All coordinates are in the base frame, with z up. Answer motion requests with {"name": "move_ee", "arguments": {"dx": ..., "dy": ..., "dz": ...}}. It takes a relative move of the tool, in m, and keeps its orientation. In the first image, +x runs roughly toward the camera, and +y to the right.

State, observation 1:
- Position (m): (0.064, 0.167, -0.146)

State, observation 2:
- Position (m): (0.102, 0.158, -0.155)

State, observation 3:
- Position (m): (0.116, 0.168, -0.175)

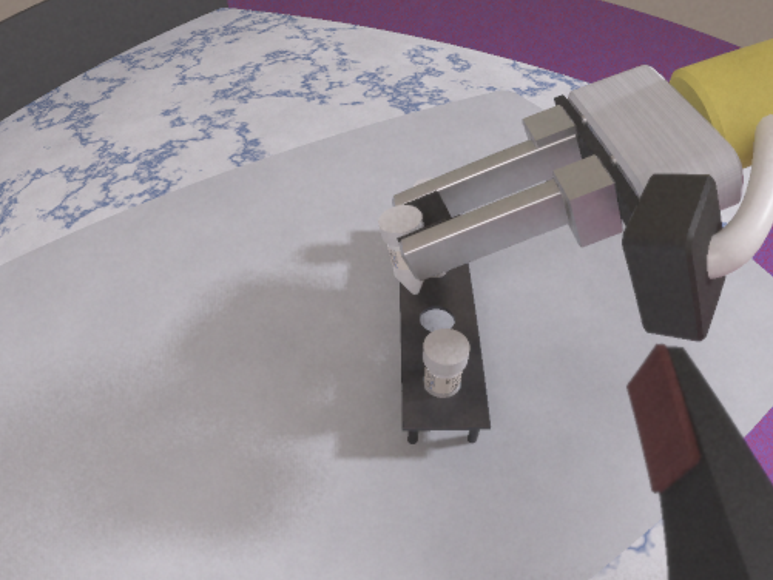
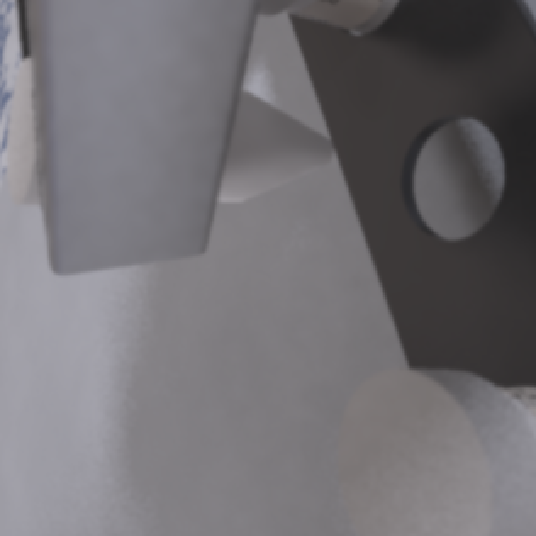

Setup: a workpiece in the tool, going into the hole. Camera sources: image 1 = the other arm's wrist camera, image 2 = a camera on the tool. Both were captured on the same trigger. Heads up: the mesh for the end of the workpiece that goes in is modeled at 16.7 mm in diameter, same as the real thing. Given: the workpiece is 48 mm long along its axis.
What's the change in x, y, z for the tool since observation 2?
(0.014, 0.010, -0.020)

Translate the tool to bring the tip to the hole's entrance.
{"name": "move_ee", "arguments": {"dx": 0.010, "dy": 0.011, "dz": -0.010}}
